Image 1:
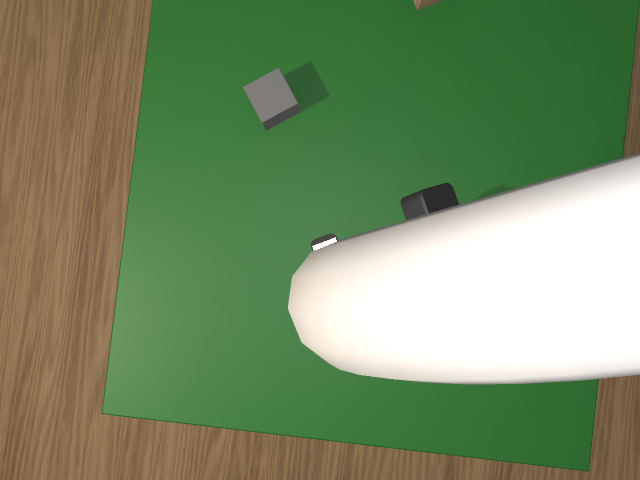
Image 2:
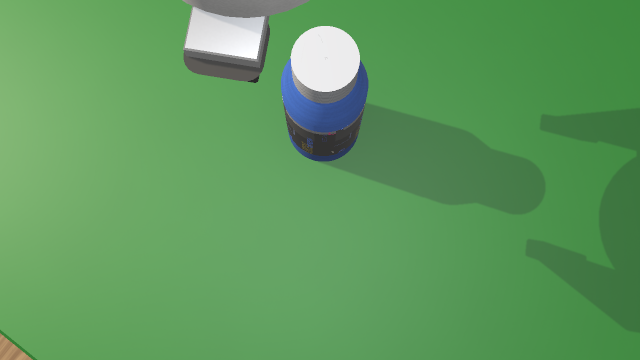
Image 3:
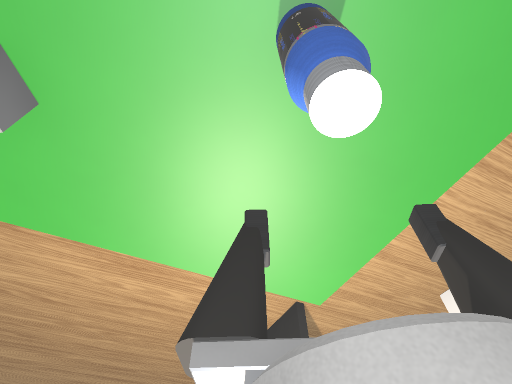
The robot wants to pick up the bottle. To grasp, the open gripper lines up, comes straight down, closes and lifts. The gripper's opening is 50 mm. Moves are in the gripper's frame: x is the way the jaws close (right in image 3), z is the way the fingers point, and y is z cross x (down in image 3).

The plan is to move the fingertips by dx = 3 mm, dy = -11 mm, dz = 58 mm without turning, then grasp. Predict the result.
It slips out as the fingers close.
